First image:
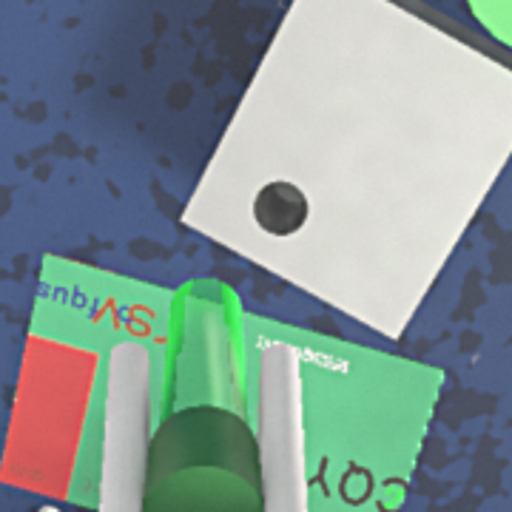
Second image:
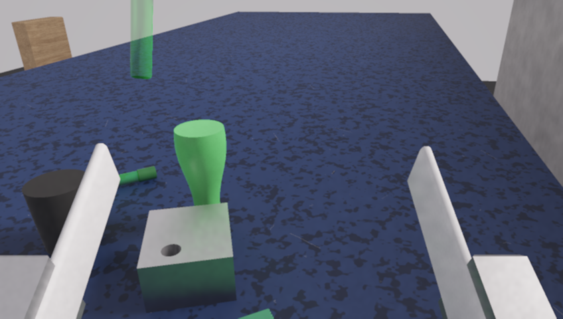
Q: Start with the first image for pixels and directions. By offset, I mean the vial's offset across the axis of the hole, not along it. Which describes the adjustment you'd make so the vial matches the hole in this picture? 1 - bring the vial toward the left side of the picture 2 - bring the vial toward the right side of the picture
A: 1
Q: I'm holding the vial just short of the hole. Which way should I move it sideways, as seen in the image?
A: Left.
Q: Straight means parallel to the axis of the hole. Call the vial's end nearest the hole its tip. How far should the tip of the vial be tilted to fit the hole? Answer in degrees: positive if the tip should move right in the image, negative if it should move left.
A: +10.1°
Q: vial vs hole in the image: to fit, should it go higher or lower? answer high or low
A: low
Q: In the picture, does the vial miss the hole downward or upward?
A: It misses upward in the picture.
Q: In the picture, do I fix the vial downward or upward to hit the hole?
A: Fix it downward in the picture.
